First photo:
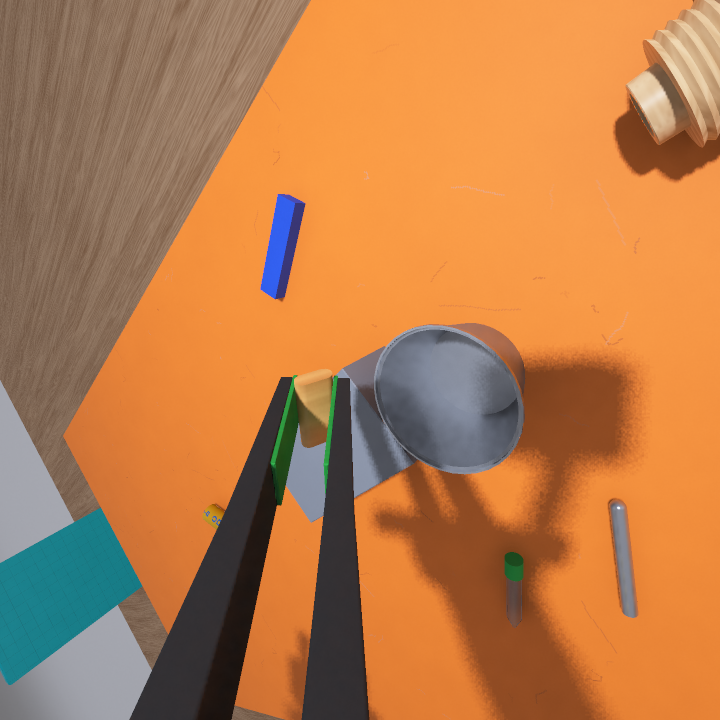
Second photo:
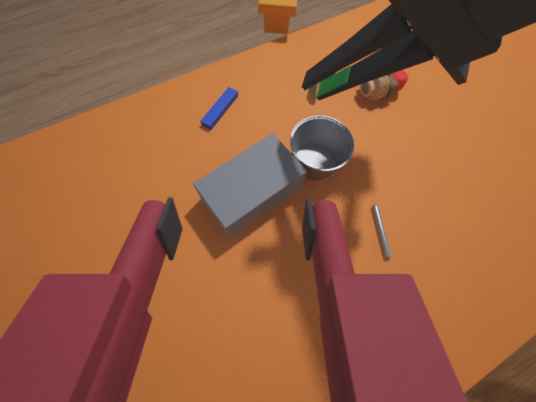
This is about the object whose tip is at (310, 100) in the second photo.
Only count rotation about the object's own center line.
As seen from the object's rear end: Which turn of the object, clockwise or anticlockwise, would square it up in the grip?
clockwise
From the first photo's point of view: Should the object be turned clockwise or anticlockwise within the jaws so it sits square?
clockwise
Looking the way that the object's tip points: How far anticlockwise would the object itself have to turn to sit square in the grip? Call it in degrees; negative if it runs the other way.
-29
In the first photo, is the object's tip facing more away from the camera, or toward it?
away
